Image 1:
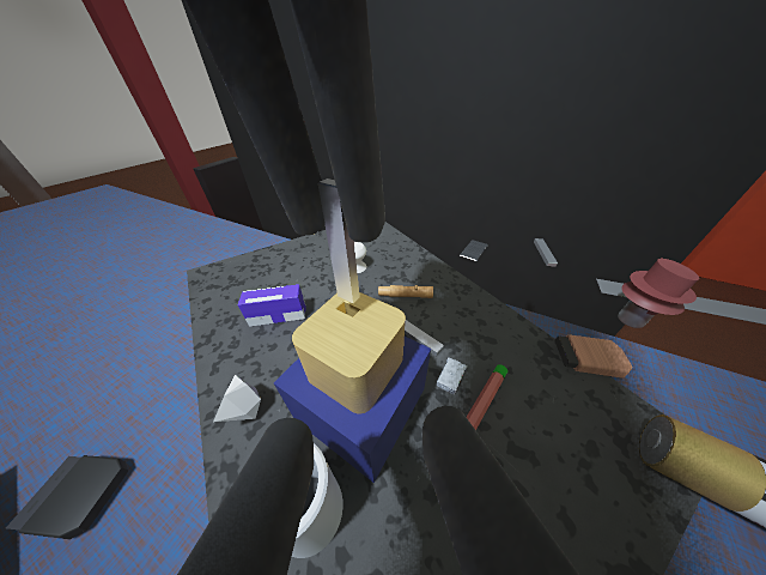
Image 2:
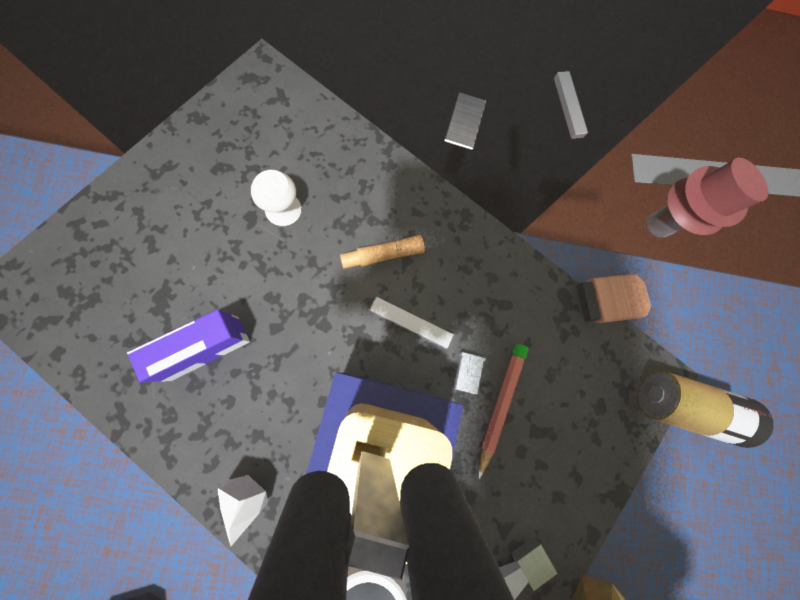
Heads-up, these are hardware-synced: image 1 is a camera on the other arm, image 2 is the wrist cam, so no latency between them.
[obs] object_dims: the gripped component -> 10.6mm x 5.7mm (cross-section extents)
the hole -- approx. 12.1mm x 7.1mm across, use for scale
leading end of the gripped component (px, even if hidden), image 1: (348, 297)
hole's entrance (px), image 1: (348, 308)
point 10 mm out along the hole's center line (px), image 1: (346, 295)
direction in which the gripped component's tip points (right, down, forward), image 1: [0.02, 0.76, 0.65]
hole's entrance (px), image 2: (369, 454)
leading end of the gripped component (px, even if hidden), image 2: (373, 462)
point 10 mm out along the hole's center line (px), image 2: (369, 461)
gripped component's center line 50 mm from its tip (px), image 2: (376, 529)
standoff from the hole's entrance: 9.6 mm
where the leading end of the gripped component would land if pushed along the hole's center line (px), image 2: (373, 455)
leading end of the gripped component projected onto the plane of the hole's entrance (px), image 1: (350, 309)
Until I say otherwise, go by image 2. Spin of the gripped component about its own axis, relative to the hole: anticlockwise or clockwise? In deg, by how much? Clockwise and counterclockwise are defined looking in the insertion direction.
clockwise, 1°
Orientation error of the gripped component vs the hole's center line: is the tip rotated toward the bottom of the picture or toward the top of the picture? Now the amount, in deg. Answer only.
0°
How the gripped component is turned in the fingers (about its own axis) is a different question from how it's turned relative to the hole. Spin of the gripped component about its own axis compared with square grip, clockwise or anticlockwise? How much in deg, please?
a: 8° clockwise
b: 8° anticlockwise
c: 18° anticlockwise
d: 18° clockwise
d
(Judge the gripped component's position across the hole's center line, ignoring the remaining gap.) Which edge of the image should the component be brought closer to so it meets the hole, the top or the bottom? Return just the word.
top
